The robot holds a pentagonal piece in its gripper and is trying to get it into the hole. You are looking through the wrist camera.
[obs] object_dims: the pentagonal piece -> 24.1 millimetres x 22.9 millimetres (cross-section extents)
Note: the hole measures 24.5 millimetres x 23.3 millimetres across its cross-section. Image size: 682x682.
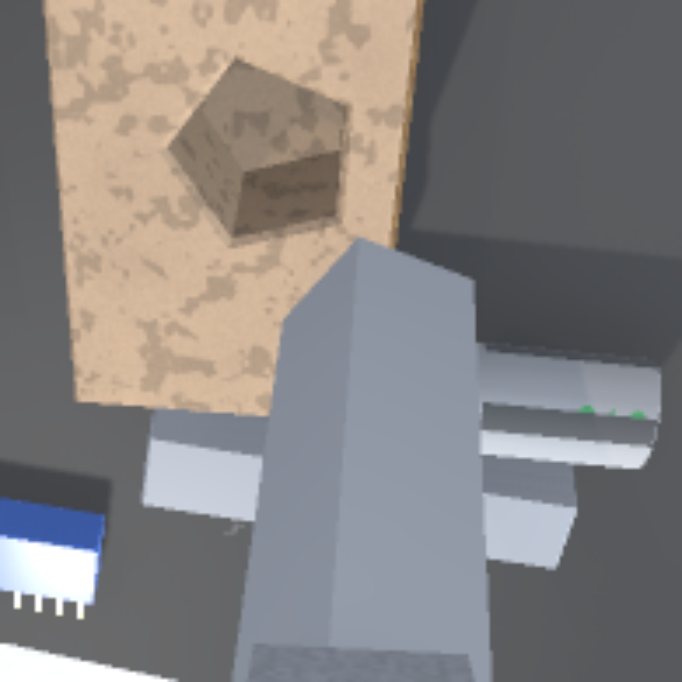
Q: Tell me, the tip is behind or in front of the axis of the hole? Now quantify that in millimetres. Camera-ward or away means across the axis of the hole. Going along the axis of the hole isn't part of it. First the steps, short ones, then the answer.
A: Tip at (383, 324), hole at (262, 158)
Gap along the axis ≈ 24.1 mm
Pushed straight in, it lands at (383, 235)
Its miss has a component of 66.0 px away from the viewer
Scale that way ≈ 7.08 px/mm
Offset = 66.0 / 7.08 = 9.3 mm
Answer: 9.3 mm behind
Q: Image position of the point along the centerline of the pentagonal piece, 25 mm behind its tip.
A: (378, 450)
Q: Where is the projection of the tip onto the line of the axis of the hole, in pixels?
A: (248, 243)
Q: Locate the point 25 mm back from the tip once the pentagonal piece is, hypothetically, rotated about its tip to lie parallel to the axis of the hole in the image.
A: (384, 440)
